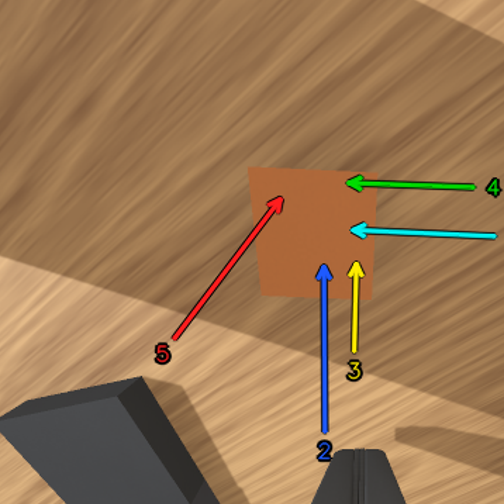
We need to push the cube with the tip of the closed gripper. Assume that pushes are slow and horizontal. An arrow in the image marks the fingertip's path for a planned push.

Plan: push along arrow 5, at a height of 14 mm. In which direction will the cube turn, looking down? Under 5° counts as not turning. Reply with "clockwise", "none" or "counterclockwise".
clockwise
